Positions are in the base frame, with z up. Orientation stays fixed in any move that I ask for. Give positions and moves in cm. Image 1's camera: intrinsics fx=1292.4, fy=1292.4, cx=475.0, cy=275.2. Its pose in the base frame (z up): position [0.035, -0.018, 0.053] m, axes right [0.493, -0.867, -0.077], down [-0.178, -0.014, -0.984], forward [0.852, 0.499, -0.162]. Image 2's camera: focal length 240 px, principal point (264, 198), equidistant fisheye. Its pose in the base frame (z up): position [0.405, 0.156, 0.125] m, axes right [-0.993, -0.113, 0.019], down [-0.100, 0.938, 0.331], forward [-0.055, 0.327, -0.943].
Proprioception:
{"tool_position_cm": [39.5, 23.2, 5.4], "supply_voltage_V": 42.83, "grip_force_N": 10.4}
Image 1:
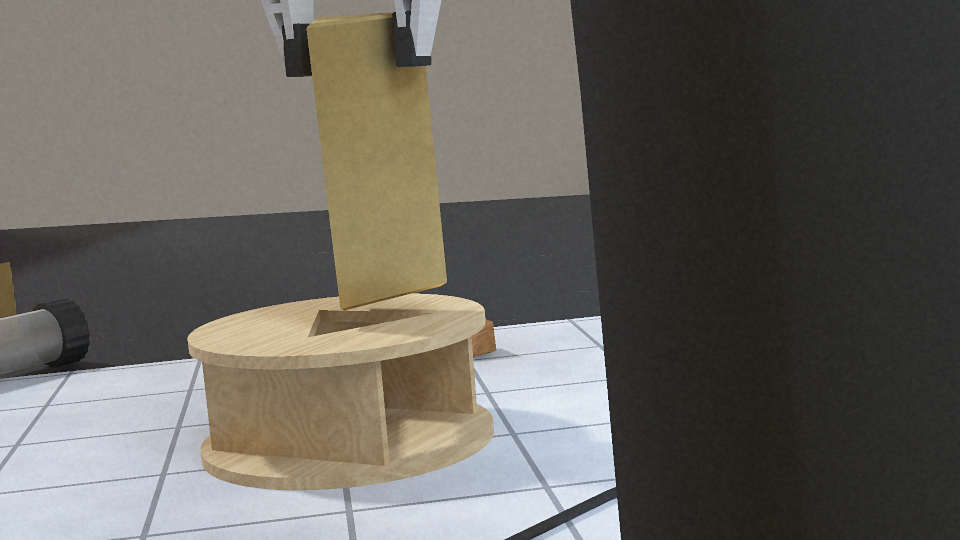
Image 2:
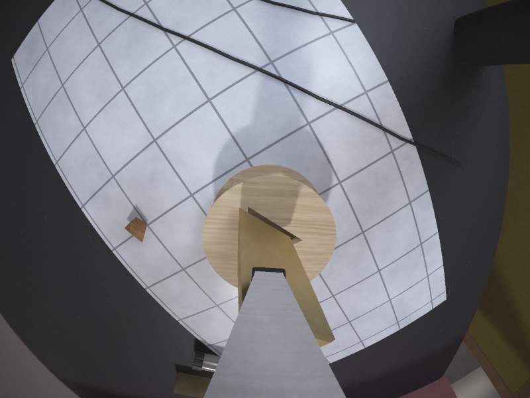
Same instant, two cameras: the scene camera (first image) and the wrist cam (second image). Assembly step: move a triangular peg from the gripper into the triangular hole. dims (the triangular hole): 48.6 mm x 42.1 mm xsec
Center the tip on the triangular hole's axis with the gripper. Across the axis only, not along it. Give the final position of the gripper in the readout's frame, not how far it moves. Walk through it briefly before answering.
Now at [39.5, 23.2, 5.4]
Move by [-0.8, 0.6, 0.0]
x: 39.5 - 0.8 = 38.7
y: 23.2 + 0.6 = 23.8
z: 5.4 + 0.0 = 5.4
Final answer: [38.7, 23.8, 5.4]
